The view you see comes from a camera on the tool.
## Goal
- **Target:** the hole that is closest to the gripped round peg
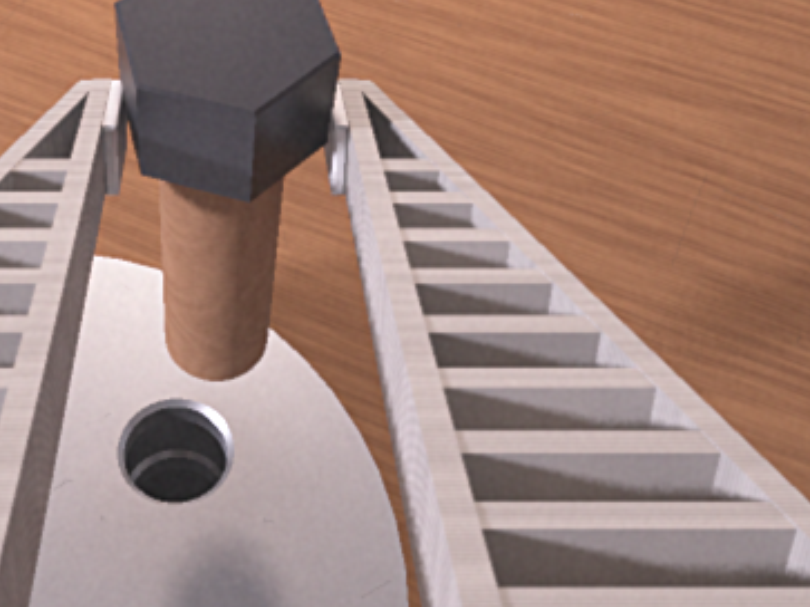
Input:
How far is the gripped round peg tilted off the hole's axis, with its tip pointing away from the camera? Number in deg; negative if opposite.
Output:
2
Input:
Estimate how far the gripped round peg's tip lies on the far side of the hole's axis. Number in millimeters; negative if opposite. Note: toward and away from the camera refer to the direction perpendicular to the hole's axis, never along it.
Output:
12.2
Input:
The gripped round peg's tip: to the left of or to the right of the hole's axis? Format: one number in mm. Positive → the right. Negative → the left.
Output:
7.3
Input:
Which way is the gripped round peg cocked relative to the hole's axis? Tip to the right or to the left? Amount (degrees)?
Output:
0°
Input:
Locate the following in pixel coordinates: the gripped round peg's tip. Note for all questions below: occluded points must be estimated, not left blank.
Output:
(216, 340)
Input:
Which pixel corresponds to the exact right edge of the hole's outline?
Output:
(228, 450)
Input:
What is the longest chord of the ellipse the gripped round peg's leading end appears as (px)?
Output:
80 px
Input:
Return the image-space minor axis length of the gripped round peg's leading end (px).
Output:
71 px
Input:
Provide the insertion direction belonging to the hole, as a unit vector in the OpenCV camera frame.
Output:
[-0.02, 0.66, 0.75]
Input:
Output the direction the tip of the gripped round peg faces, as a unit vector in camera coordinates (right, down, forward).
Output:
[-0.02, 0.63, 0.78]
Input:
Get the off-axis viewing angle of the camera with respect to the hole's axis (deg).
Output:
27°
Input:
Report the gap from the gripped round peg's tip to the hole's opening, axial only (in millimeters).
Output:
19.0 mm
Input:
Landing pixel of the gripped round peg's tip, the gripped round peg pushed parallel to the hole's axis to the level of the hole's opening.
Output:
(214, 392)
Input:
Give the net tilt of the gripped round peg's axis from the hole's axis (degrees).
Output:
2°
